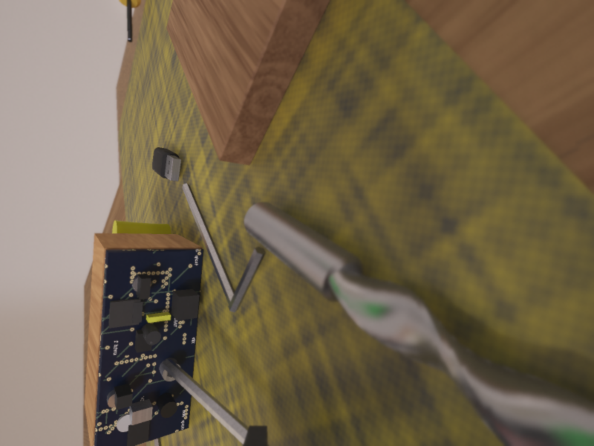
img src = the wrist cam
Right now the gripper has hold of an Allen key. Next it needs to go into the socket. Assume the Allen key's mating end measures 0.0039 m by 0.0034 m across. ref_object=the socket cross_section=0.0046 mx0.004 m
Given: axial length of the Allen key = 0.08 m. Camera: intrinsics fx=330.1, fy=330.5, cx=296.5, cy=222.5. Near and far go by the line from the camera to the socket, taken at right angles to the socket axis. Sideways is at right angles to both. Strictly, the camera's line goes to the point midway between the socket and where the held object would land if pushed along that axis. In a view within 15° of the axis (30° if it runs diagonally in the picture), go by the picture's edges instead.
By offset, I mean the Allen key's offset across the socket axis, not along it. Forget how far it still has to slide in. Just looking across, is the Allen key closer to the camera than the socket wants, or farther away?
closer
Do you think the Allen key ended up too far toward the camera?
Yes
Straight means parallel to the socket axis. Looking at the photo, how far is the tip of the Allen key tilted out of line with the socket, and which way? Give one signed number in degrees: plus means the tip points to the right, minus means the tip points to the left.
-8°
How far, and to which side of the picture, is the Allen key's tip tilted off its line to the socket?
8° to the left
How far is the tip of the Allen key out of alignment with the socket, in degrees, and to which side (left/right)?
8 degrees, left
